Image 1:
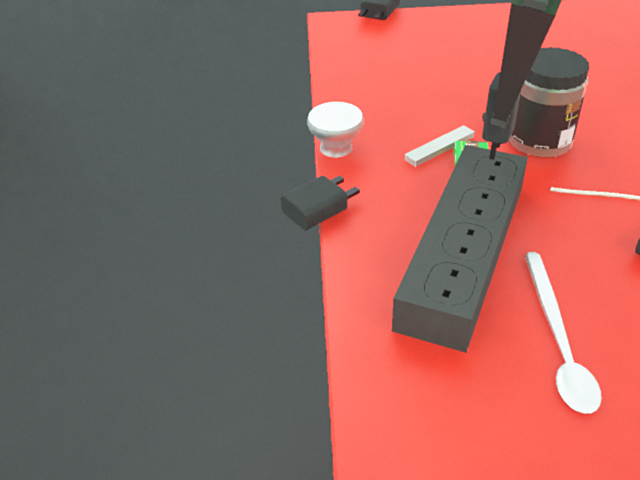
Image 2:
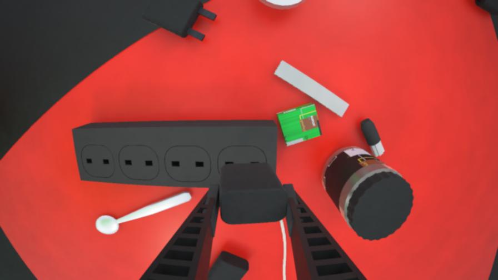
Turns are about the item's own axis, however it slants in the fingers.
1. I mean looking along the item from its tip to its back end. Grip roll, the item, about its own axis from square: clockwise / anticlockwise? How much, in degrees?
0 degrees

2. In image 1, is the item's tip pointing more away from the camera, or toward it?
Away
